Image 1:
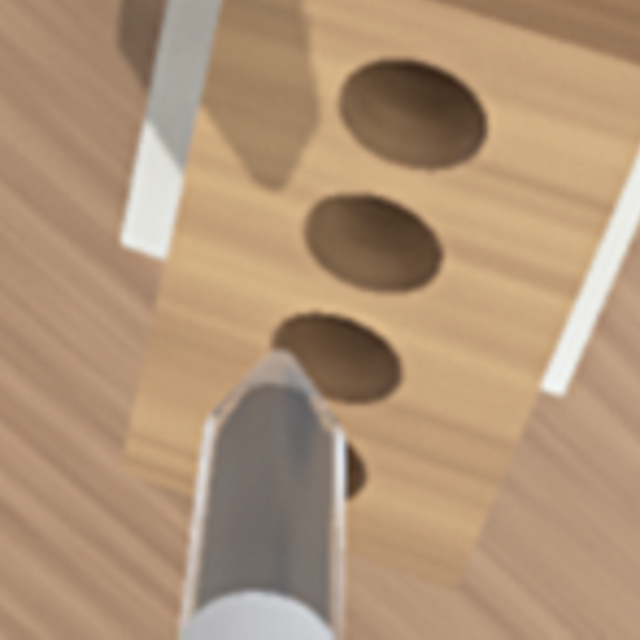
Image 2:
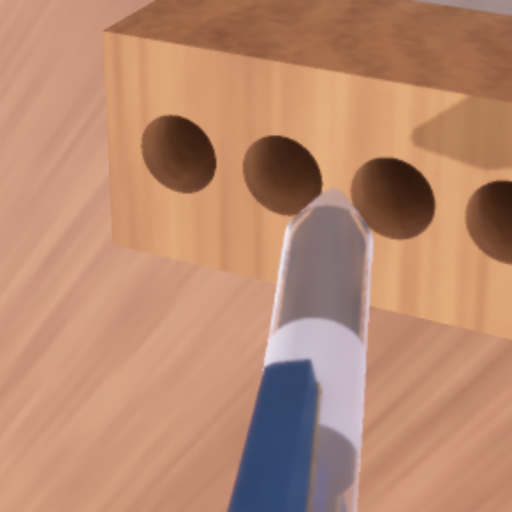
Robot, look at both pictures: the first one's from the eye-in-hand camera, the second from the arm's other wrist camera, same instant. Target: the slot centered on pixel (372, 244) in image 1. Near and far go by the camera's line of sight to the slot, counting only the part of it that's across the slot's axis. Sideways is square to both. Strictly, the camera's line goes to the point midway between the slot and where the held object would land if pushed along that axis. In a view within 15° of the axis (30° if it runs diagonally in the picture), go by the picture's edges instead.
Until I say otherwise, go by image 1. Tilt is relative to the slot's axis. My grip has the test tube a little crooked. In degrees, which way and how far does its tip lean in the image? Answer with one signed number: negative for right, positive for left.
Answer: 8°

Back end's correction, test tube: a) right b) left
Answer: b

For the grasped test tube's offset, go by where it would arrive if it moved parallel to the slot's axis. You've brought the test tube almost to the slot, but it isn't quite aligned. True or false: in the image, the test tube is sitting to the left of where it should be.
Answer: True

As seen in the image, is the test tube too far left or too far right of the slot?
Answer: Too far left

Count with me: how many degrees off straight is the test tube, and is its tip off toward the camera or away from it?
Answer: 19 degrees, away from the camera.

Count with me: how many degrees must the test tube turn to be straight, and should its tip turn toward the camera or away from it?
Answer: 19 degrees, toward the camera.

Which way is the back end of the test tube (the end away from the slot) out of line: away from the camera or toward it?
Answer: Toward it

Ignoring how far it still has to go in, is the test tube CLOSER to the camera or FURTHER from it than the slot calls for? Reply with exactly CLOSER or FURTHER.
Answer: FURTHER

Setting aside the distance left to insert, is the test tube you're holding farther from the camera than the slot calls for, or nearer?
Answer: Farther

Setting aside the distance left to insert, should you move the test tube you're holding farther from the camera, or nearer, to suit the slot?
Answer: Nearer
